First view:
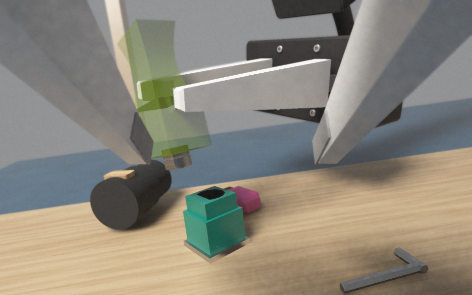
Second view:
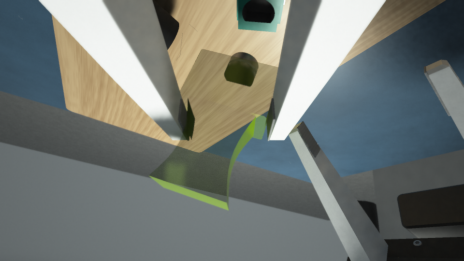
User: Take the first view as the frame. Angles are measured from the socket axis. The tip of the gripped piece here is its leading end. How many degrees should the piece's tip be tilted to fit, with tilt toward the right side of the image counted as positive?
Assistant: -5°
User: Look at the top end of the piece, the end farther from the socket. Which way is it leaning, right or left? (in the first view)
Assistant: Left
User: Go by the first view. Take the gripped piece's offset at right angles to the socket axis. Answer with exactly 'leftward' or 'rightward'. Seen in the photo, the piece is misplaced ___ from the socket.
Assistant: leftward
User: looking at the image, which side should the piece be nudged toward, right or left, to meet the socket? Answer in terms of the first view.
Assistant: right
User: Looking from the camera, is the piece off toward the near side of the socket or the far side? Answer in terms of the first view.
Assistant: Near side
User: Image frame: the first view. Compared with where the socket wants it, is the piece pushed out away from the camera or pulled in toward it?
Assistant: Pulled in
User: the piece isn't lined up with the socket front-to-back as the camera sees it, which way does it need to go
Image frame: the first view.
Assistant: back, away from the camera
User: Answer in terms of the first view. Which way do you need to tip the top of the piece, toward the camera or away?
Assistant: toward
